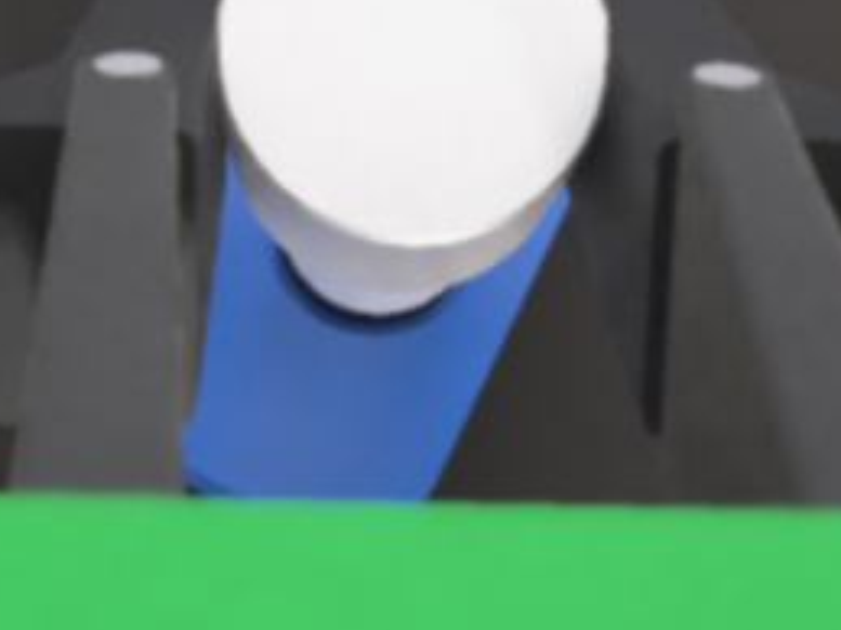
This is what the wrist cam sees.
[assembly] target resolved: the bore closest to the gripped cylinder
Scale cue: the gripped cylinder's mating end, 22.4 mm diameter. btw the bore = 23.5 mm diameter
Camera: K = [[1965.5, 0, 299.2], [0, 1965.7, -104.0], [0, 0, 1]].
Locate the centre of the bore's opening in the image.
[373, 224]
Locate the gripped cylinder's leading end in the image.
[378, 216]
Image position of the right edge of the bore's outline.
[471, 225]
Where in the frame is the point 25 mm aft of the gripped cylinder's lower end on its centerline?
[386, 174]
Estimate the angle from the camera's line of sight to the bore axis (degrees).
11
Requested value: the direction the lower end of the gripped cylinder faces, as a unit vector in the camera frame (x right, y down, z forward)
[0.00, 0.33, 0.94]
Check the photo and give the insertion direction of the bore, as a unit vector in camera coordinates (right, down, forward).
[-0.04, 0.33, 0.94]
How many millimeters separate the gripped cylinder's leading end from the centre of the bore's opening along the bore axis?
Can't tell exactly when looking along the axis: about 0 to 20 mm. A look from the side would settle it.
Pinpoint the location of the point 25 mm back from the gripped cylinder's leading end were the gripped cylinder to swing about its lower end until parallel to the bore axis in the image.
[397, 173]
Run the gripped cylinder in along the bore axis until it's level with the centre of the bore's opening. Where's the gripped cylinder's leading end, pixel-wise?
[373, 227]
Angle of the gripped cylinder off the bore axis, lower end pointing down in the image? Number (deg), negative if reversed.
0
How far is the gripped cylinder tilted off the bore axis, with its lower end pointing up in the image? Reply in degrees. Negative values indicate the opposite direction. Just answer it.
0
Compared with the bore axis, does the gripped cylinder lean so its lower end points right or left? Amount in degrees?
2° right
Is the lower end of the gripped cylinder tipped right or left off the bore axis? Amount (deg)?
2° right
